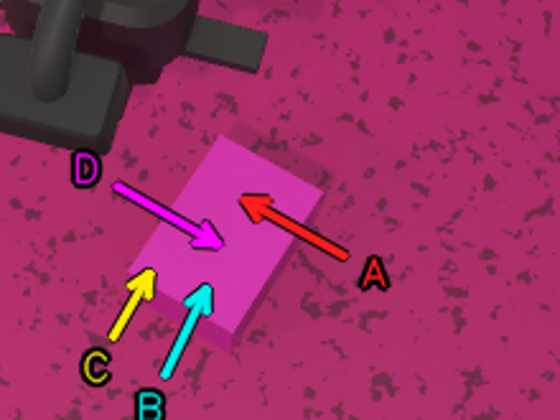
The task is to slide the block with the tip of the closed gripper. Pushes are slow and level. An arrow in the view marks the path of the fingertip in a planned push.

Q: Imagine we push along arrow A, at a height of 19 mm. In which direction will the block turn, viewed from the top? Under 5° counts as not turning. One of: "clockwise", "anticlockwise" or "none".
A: anticlockwise

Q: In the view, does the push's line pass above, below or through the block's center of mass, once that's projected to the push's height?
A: Above it

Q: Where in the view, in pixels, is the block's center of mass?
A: (225, 243)

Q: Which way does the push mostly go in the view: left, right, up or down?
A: left

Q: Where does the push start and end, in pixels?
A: From (344, 256) to (245, 199)
